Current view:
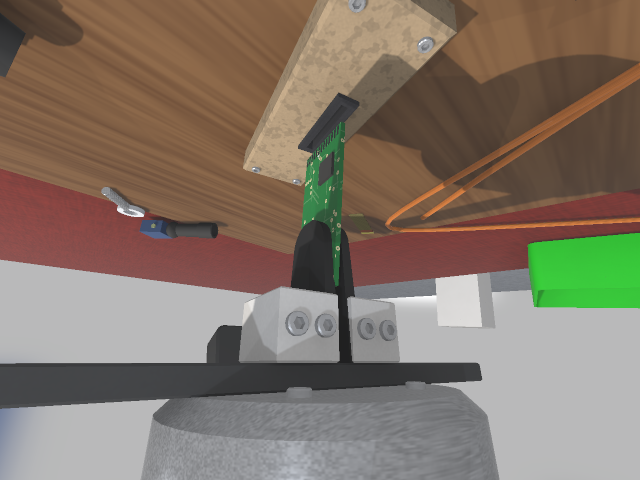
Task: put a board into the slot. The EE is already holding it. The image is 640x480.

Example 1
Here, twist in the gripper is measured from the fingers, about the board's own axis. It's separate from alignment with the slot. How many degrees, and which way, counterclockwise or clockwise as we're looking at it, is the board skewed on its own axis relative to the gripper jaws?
6 degrees counterclockwise
